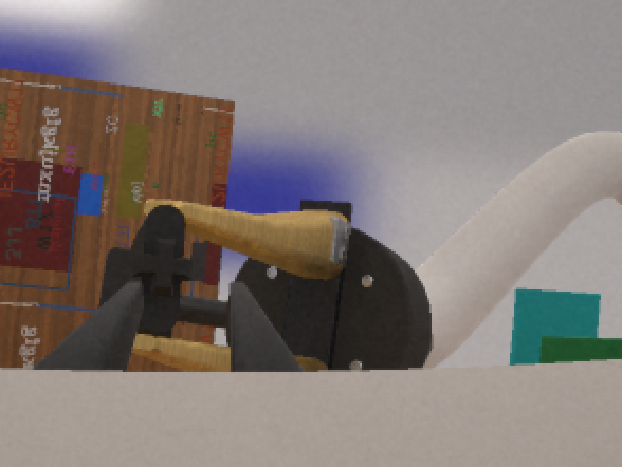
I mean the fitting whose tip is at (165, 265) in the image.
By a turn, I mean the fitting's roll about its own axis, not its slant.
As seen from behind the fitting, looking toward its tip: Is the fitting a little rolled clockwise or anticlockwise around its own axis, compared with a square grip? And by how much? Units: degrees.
Clockwise, 4 deg

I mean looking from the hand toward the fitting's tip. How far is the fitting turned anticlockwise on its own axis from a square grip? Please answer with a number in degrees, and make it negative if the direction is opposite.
-4
